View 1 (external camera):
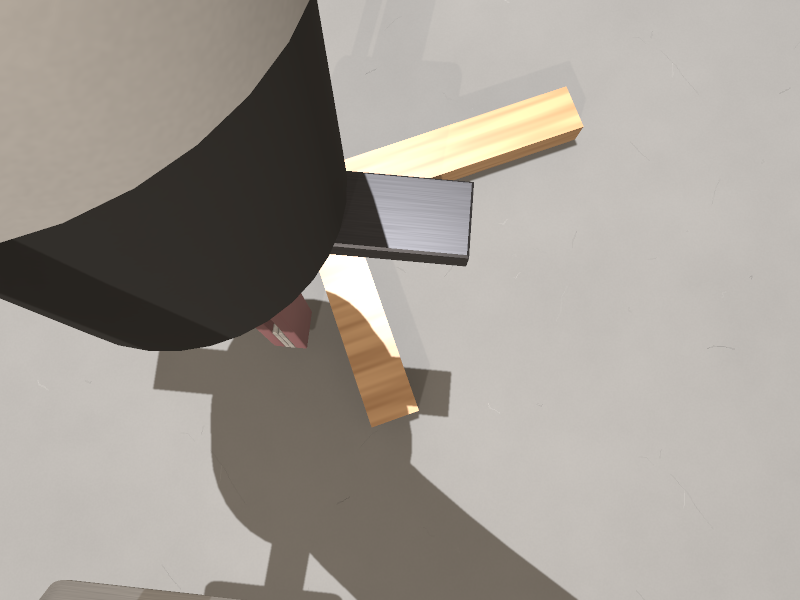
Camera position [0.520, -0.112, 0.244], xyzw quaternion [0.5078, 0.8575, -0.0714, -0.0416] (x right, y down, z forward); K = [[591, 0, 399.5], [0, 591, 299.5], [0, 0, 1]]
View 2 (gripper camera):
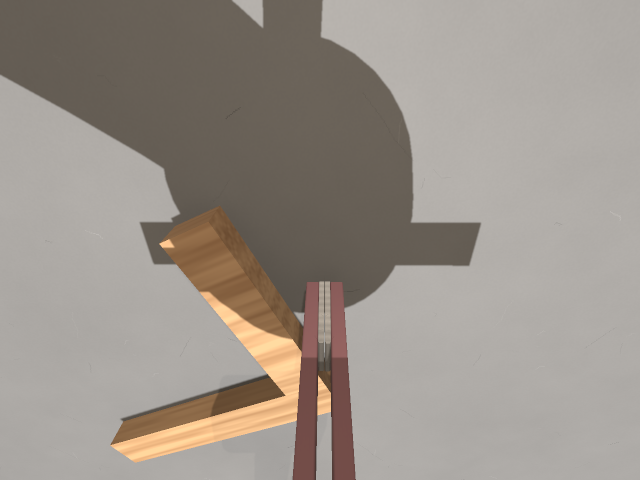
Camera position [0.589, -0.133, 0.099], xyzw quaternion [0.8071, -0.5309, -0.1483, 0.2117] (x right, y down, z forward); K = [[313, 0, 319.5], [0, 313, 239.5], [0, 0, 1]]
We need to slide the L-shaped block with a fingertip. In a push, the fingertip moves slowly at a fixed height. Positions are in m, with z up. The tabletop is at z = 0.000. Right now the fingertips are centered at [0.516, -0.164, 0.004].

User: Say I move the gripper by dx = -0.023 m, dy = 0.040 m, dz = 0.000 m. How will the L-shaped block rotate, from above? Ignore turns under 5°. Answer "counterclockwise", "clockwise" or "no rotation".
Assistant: counterclockwise

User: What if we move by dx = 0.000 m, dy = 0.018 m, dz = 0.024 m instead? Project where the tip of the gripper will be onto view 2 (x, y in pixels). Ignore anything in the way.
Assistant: [270, 327]
